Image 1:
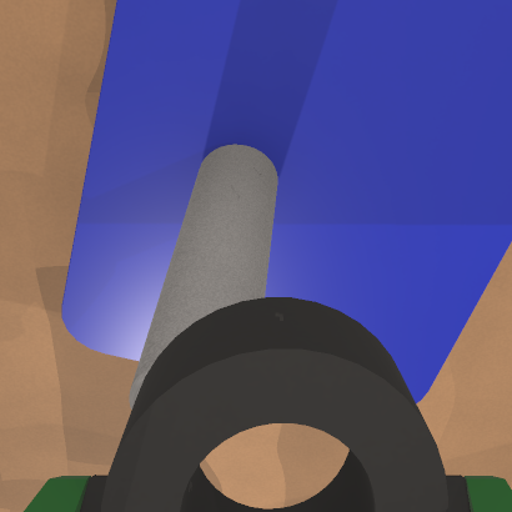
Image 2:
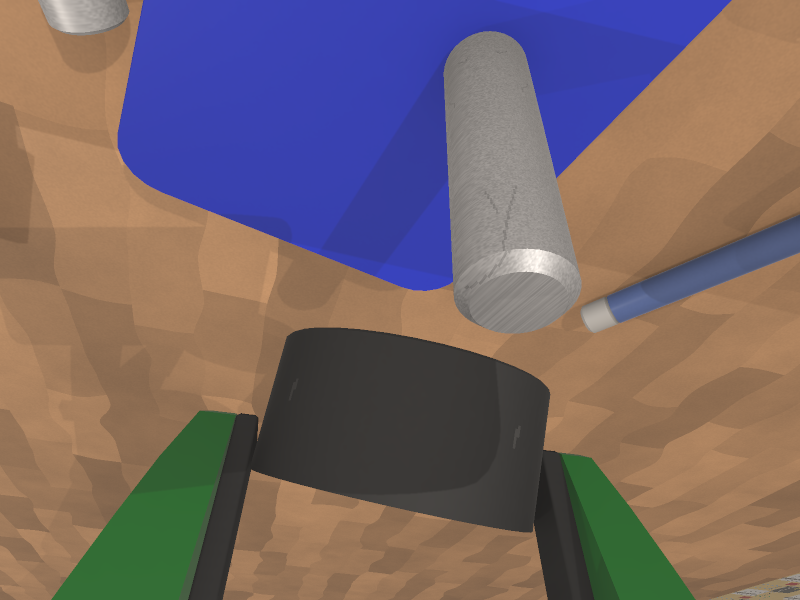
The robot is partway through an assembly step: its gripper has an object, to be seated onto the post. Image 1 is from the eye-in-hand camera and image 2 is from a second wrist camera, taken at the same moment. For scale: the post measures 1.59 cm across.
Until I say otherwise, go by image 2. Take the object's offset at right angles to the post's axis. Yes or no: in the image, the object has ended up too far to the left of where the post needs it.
Yes
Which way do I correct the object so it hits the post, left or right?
right
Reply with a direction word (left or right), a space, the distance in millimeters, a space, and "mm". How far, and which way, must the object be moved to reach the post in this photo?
right 12.9 mm
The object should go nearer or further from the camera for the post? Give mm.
Nearer, 2.0 mm.
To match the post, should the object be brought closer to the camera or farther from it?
Closer
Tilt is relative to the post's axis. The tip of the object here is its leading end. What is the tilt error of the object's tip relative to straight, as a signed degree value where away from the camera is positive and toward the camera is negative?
-20°
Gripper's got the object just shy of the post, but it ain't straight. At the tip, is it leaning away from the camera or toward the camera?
Toward
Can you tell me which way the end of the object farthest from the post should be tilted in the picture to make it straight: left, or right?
Right
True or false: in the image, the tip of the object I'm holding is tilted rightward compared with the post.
True
